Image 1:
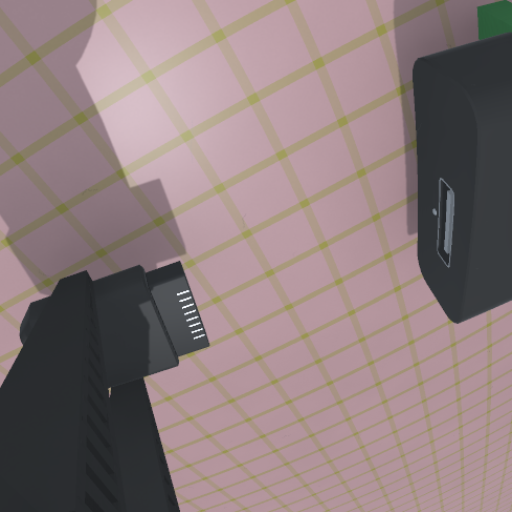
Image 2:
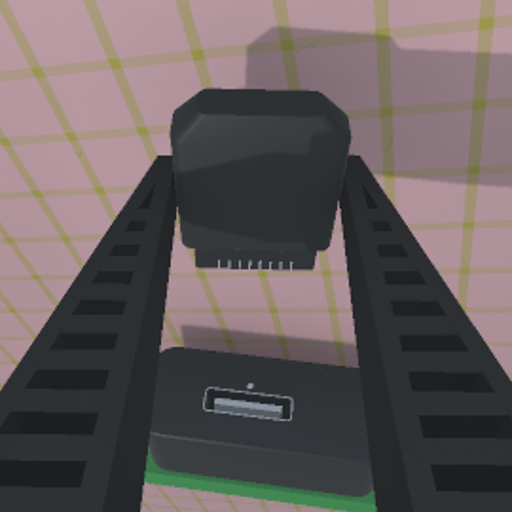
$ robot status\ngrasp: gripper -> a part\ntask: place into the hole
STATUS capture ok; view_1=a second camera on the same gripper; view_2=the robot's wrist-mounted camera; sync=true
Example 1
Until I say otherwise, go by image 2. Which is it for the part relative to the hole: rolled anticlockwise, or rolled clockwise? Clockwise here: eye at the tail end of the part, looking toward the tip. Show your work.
Across its tip, its midline runs from (196, 256) to (313, 259)
Matched to the hole, that would run from (197, 251) to (313, 264)
So it's rolled about 7° anticlockwise
Answer: anticlockwise
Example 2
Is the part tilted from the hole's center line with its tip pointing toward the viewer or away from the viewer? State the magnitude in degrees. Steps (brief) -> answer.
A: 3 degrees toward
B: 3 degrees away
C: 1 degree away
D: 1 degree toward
If it were straight, the part would be seen about 38° from end-on
It's seen about 35° from end-on
Its tail end leans 38 - 35 = 3° toward the viewer, so its tip points away from the viewer
Answer: B
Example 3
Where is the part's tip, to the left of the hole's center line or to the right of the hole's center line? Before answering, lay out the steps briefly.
Tip at (254, 258), hole at (248, 403)
Gap along the axis ≈ 83.1 mm
Pushed straight in, it lands at (253, 399)
Its miss has a component of 5.4 px to the right
Scale that way ≈ 2.76 px/mm
Offset = 5.4 / 2.76 = 2.0 mm
Answer: right
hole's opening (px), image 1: (445, 224)
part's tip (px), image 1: (196, 305)
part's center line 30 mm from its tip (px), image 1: (103, 336)
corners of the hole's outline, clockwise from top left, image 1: (440, 178), (453, 193), (448, 267), (437, 251)
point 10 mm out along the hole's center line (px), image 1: (418, 234)
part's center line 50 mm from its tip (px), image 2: (261, 111)
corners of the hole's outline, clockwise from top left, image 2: (207, 388), (291, 398), (290, 420), (203, 409)
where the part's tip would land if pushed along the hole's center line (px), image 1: (442, 216)
